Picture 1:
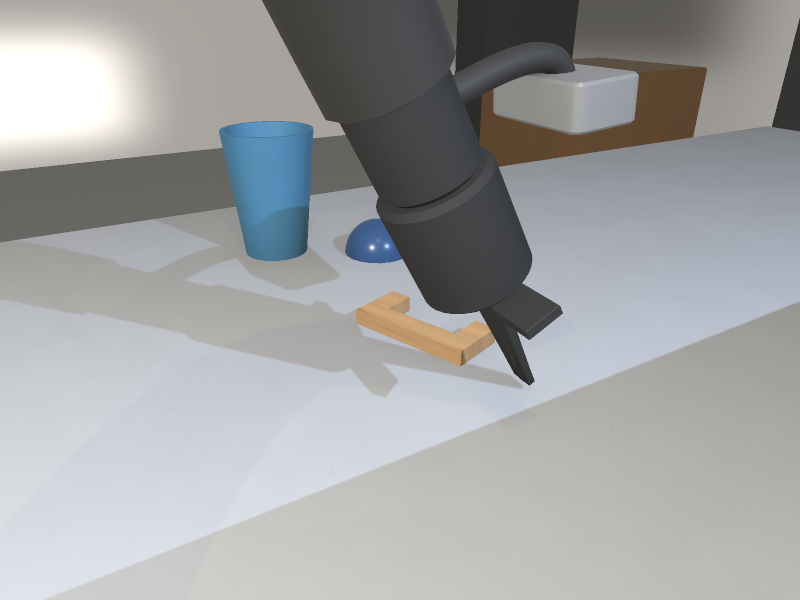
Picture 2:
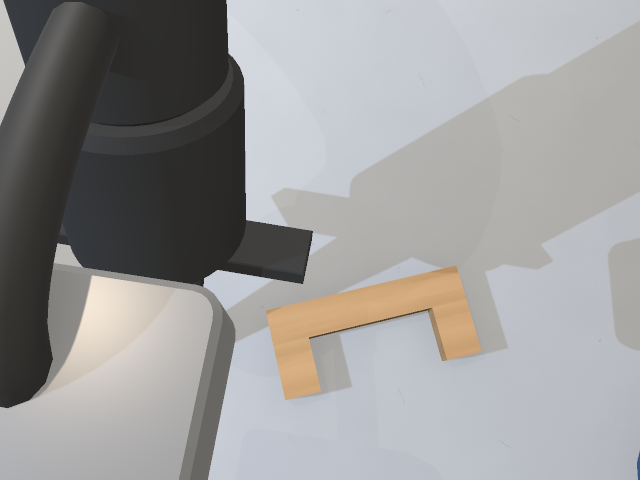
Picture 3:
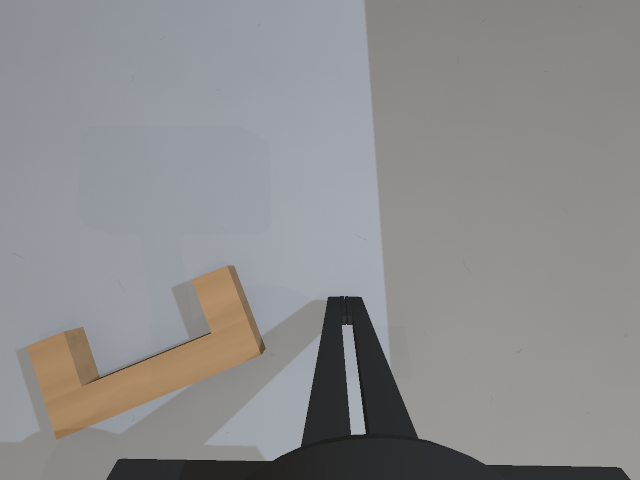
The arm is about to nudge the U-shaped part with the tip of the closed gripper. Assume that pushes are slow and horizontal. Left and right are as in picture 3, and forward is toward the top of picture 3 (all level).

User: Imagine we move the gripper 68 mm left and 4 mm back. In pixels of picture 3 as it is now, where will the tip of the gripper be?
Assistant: [189, 308]

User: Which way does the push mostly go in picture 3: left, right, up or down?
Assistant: left

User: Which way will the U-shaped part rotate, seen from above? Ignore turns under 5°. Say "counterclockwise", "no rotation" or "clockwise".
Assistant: counterclockwise
